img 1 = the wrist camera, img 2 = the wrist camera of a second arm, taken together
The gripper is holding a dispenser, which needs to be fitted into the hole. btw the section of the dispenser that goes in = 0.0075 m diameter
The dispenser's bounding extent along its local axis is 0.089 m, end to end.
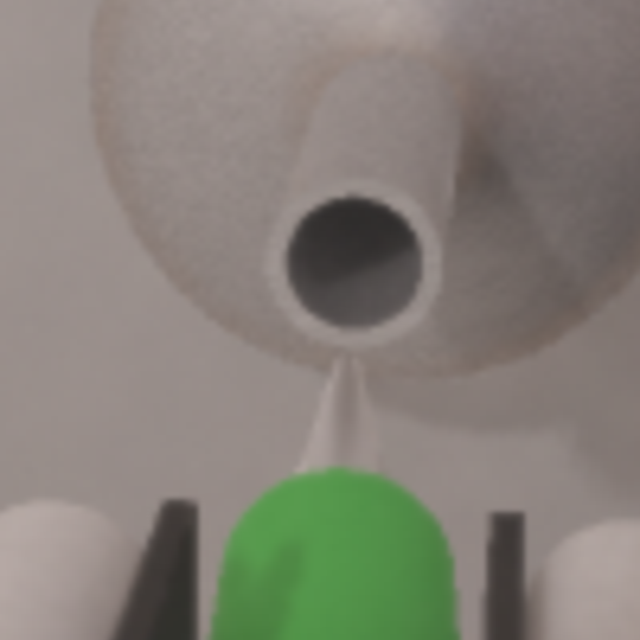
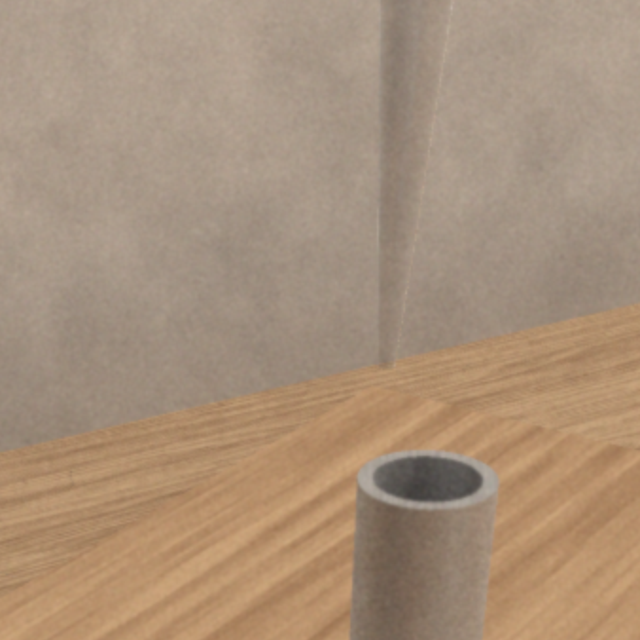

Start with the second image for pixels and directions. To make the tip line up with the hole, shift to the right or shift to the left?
Right
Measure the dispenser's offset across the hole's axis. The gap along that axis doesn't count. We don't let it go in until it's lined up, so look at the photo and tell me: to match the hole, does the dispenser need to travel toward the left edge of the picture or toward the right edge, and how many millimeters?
Toward the right edge, 4.2 mm
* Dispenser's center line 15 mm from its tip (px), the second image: (400, 189)
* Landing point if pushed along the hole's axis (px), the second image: (380, 470)
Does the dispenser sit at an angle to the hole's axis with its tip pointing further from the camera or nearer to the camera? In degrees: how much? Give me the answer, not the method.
4 degrees further
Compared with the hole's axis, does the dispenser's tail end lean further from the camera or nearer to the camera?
Nearer
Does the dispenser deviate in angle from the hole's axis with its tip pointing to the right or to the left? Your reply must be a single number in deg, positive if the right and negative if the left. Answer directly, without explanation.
-1
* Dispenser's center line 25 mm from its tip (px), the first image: (342, 469)
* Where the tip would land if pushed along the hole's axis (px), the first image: (356, 323)
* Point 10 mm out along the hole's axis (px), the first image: (344, 302)
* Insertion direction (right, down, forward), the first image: [0.01, -0.25, 0.97]
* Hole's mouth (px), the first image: (354, 263)
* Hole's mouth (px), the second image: (427, 478)
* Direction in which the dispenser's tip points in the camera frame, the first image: [-0.04, -0.21, 0.98]
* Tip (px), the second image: (386, 365)
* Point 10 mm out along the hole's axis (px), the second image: (436, 370)
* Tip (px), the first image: (347, 364)
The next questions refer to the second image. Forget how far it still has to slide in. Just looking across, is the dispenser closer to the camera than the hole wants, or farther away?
farther away
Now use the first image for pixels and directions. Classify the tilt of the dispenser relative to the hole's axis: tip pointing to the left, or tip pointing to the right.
Left
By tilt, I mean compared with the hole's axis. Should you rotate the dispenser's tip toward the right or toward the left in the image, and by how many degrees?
Toward the right, 3°
